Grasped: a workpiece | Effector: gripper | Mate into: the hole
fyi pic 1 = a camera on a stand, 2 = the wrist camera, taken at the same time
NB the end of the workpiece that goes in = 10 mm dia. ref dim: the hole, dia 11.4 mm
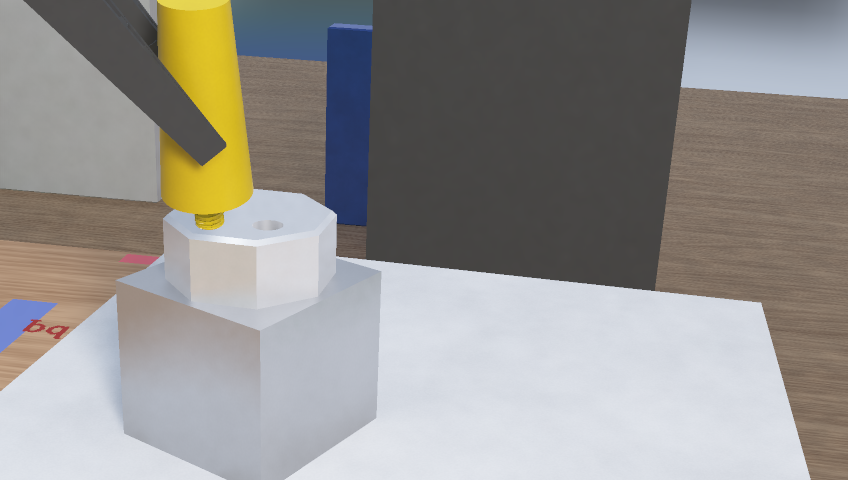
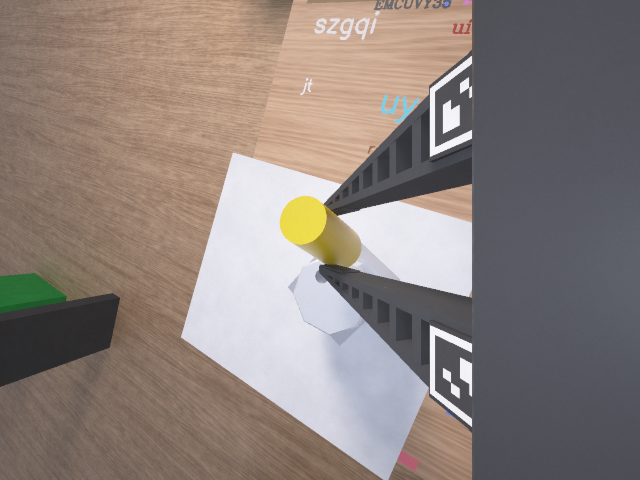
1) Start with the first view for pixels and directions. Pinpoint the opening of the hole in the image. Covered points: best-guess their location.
[267, 225]
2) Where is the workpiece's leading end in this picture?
[209, 223]
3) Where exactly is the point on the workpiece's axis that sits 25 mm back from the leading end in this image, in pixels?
[205, 157]
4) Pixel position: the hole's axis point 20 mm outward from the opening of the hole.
[267, 172]
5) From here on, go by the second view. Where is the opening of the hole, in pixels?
[321, 276]
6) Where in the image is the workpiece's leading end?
[343, 250]
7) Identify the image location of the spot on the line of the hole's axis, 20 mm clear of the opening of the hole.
[312, 280]
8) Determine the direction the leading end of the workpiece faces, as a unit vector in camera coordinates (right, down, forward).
[0.31, 0.20, 0.93]
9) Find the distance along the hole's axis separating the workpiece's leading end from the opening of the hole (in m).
0.009
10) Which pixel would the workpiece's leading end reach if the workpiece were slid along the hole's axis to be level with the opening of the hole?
[346, 249]
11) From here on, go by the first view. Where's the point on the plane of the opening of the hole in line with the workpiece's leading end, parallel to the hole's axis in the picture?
[210, 247]
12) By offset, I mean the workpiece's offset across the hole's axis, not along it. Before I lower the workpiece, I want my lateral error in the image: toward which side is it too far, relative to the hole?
The left.
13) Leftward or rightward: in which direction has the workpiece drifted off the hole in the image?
Leftward
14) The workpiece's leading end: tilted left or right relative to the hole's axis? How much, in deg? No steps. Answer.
2° right
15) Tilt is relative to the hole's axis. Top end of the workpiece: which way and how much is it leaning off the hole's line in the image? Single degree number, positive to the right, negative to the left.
-2°
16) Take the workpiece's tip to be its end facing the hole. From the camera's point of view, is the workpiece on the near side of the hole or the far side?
The near side.
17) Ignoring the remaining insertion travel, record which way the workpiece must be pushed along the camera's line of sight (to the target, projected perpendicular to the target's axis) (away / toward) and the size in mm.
Away, 22 mm
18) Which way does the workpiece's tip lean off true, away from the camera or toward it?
Away
